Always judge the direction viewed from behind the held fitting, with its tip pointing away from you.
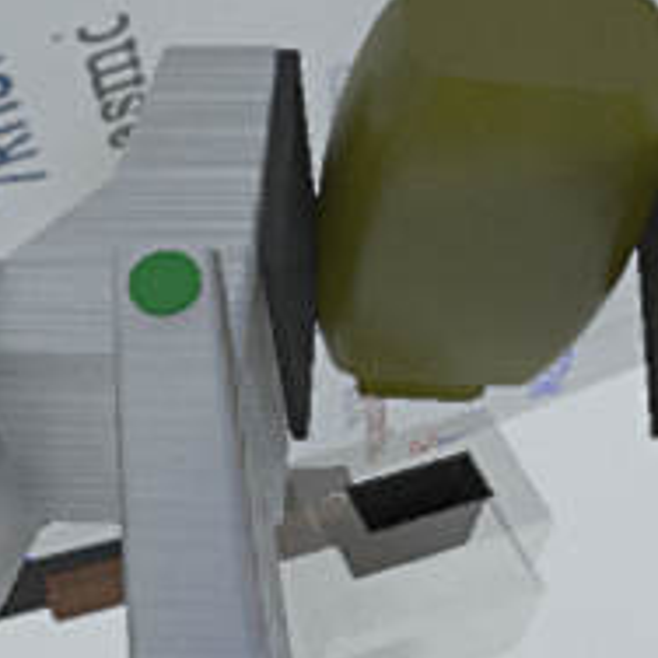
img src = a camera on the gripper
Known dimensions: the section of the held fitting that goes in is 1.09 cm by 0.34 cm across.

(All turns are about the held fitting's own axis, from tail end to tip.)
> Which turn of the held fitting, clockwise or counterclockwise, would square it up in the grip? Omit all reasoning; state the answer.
Clockwise
